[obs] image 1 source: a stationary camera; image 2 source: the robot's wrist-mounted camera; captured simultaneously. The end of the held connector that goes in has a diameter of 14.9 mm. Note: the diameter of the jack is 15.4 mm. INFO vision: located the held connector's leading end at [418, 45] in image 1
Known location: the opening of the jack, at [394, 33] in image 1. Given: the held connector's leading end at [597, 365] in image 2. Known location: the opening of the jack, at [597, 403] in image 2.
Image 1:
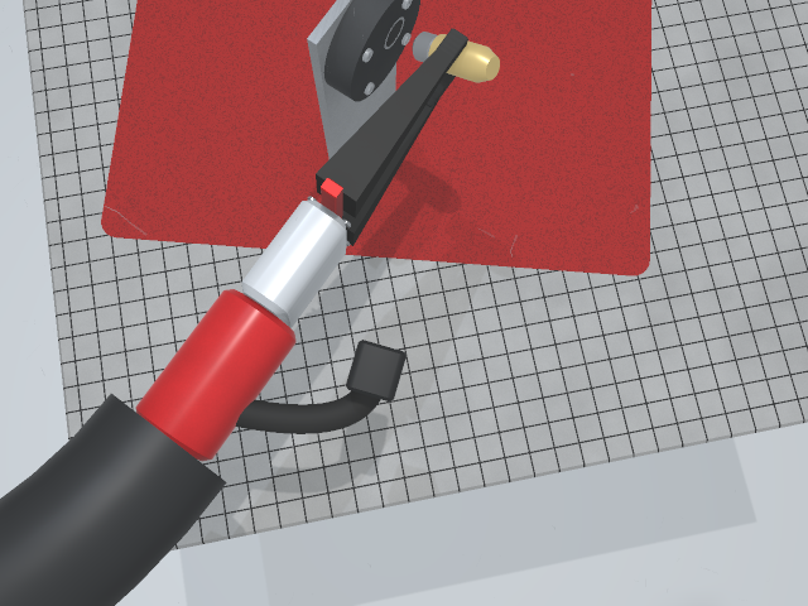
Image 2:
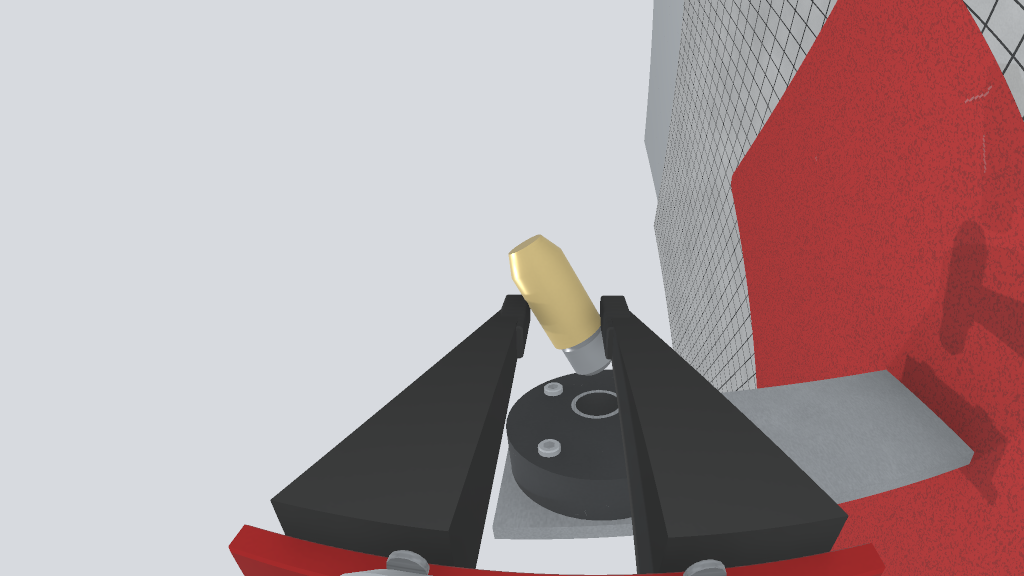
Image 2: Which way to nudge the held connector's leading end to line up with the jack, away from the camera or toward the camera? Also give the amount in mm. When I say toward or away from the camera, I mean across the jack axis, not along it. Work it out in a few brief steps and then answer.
Image 2: tip at [597, 365], jack at [597, 403]
Image 1: tip at [418, 45], jack at [394, 33]
Let g be the gap along the axis, d the offset away from image 2's camera, and s the offset to the right in image 2
s ≈ 0.3 mm
In image 2 it looks 12.8 mm out along the axis: 0.85 g + 0.53 d = 12.8
In image 1 it looks -1.2 mm across the axis (down is positive): -0.88 d + 0.48 s = -1.2
Solving: g = 14.1 mm, d = 1.5 mm
Final answer: Toward, 1.5 mm

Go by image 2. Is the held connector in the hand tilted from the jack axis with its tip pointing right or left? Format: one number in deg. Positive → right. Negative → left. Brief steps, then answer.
Tip at [597, 365]
30 mm back along its center line: [553, 291]
If it were straight, that would be at [593, 280]
The difference has a component of 41.0 px left
At about 3.17 px/mm, that's 41.0 / 3.17 = 12.9 mm
Its rear end leans asin(12.9 / 30) = 25° that way, so its tip points right
Final answer: +25

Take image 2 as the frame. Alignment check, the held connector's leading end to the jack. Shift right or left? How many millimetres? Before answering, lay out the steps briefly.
Tip at [597, 365], jack at [597, 403]
Gap along the axis ≈ 14.2 mm
Pushed straight in, it lands at [598, 401]
Its miss has a component of 0.8 px right
Scale that way ≈ 2.87 px/mm
Offset = 0.8 / 2.87 = 0.3 mm
Final answer: Left, 0.3 mm

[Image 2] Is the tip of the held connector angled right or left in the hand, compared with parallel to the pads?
Right

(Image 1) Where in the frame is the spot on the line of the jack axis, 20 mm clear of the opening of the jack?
[426, 52]

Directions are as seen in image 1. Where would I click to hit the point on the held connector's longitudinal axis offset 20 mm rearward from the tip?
[448, 54]

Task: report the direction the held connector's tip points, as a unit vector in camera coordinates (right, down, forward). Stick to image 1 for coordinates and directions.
[-0.75, -0.40, 0.53]

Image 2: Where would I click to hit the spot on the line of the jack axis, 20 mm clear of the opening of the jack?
[596, 352]

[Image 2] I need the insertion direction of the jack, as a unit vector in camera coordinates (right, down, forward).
[0.10, 0.95, 0.30]

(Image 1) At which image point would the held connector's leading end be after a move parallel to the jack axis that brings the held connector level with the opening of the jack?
[396, 31]

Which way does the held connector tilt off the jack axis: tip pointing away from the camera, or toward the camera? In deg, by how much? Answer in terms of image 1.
Away, 23°

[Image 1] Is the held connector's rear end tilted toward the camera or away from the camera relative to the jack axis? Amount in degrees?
Toward, 23°
